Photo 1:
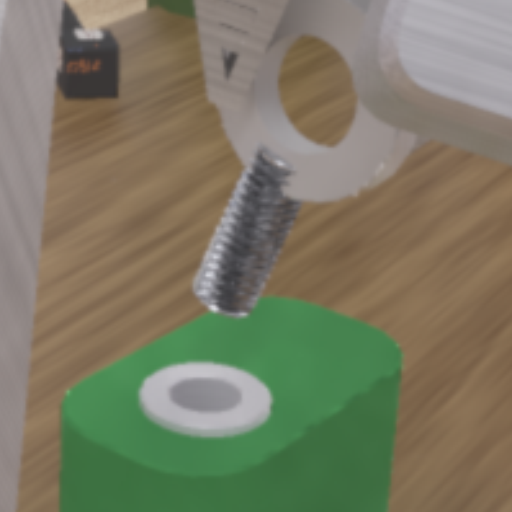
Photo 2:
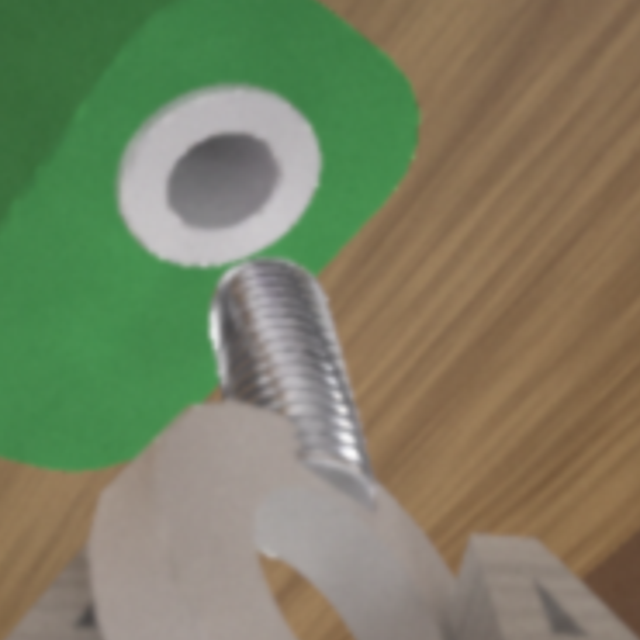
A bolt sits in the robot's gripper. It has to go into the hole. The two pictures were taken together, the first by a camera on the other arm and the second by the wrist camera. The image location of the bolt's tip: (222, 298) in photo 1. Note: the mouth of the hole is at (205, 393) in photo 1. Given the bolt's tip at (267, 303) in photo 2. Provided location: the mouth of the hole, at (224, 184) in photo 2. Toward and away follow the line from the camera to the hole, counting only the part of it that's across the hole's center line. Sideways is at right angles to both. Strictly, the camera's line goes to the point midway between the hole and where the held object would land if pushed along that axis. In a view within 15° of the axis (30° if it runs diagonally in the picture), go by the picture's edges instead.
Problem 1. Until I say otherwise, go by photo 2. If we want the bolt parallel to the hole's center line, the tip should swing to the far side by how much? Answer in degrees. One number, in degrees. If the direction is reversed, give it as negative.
-16
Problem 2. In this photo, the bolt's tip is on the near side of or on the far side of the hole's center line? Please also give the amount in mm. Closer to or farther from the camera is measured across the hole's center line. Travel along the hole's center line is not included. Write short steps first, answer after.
Photo 2: tip at (267, 303), hole at (224, 184)
Photo 1: tip at (222, 298), hole at (205, 393)
Let g be the gap along the axis, d the offset away from photo 2's camera, and s the offset to the right in photo 2
s ≈ -3.3 mm
In photo 2 it looks 10.3 mm out along the axis: 0.63 g + 0.78 d + 0.02 s = 10.3
In photo 1 it looks 14.0 mm out along the axis: 0.88 g + 0.4 d - 0.27 s = 14.0
Solving: g = 14.0 mm, d = 2.0 mm
Answer: 2.0 mm to the far side
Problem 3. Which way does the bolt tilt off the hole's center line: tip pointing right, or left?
Right
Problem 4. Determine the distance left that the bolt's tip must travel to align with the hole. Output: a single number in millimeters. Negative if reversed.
-3.3
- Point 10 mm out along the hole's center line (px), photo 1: (208, 333)
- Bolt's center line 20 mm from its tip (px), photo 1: (272, 188)
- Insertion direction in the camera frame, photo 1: [-0.03, 0.94, 0.34]
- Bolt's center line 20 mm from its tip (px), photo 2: (296, 452)
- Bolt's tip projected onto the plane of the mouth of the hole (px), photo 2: (205, 216)
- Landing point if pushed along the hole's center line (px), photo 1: (217, 382)
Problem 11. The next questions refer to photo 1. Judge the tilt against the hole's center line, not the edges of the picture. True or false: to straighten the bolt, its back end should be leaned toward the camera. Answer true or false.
false
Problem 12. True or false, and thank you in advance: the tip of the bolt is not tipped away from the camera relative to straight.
False
